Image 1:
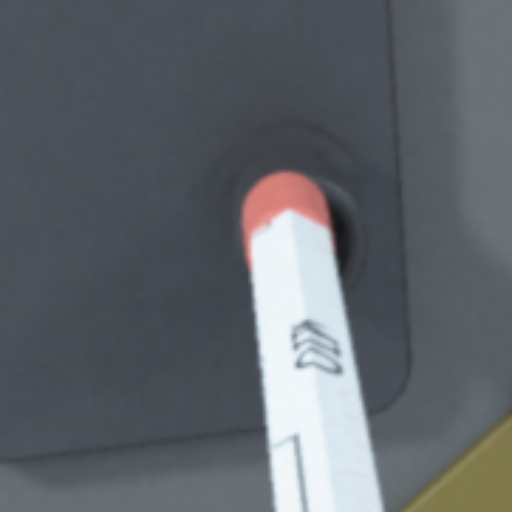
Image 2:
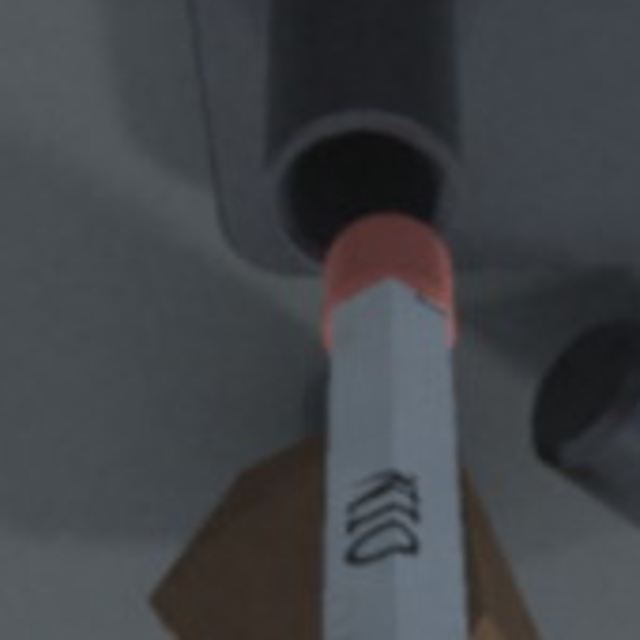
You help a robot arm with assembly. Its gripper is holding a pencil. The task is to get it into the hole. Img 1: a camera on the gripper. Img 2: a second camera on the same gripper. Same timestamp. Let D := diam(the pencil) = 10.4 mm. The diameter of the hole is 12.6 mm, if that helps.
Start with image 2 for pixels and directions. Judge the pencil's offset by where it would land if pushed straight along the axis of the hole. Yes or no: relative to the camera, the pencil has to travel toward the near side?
Yes
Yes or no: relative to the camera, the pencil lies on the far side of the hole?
Yes
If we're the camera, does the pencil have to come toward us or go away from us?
toward us
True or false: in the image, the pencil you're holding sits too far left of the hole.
False
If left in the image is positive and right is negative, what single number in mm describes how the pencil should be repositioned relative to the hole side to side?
+2.0 mm
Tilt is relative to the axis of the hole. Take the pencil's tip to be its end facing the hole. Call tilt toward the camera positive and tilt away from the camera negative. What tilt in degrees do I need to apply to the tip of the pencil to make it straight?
+12°
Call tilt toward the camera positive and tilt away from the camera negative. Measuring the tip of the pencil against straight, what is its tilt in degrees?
-12°
